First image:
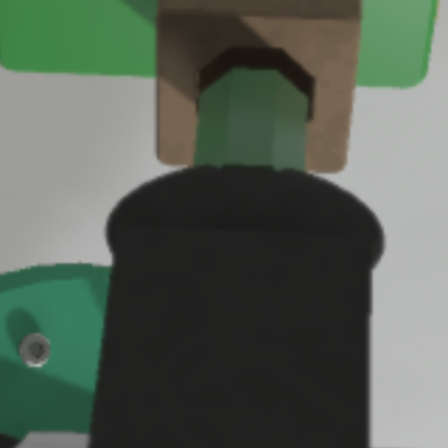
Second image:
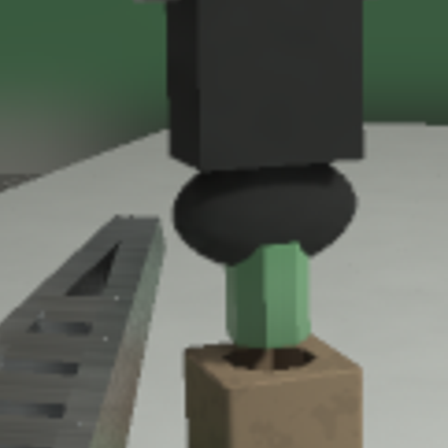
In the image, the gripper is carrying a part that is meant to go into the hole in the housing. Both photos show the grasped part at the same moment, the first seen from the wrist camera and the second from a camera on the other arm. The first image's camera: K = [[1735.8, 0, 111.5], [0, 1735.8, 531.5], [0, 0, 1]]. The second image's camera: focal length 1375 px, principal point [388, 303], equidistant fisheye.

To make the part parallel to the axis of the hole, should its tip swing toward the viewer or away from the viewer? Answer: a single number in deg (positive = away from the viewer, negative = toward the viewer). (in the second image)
0
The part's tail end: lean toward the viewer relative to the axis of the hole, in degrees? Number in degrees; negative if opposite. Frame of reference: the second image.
0
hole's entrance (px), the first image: [254, 96]
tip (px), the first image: [252, 110]
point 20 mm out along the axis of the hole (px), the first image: [244, 231]
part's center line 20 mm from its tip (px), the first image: [243, 247]
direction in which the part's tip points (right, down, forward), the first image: [0.09, -0.80, 0.59]
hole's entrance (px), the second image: [270, 357]
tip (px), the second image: [268, 337]
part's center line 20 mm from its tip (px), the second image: [265, 198]
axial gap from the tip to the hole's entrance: 3 mm
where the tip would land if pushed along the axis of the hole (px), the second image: [269, 356]
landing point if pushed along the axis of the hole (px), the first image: [254, 93]
